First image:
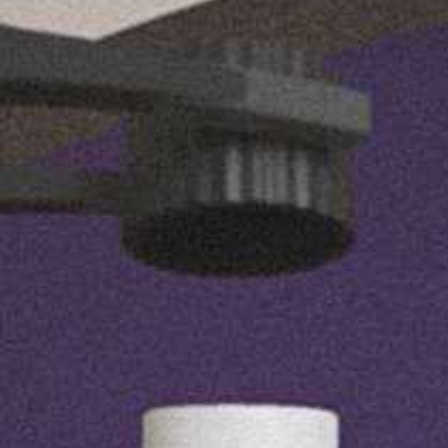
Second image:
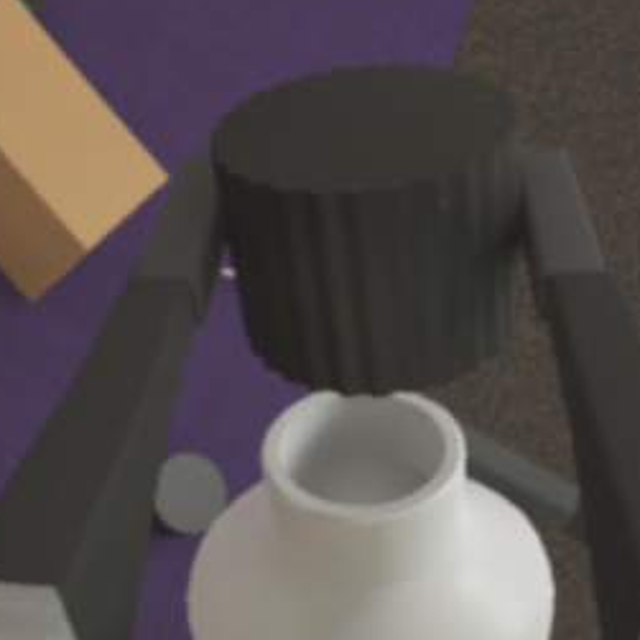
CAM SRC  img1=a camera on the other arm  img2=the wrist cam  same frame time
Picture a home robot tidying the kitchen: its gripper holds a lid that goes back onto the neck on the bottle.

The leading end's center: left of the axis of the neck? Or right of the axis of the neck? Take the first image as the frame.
Left
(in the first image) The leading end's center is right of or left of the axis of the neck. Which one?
Left
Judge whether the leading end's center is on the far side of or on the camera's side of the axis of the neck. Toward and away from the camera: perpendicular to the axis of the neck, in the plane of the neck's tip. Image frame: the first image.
Camera's side
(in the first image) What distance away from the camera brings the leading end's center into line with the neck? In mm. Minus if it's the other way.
4.4
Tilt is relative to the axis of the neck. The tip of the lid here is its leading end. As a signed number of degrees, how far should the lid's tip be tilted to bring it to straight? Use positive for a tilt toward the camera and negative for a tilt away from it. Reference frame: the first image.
-4°
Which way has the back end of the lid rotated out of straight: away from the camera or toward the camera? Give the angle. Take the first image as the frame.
Away from the camera, 4°
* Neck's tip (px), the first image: (240, 413)
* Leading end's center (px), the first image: (238, 244)
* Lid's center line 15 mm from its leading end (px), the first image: (237, 164)
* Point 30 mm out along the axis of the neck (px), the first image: (243, 243)
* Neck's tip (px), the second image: (362, 446)
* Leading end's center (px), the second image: (382, 308)
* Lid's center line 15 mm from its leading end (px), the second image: (373, 215)
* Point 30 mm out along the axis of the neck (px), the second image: (355, 291)
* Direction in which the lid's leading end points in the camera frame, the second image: [0.07, 0.86, 0.51]
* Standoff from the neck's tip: 28.7 mm
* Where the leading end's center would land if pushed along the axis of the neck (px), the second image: (386, 456)
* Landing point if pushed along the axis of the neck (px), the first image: (235, 411)
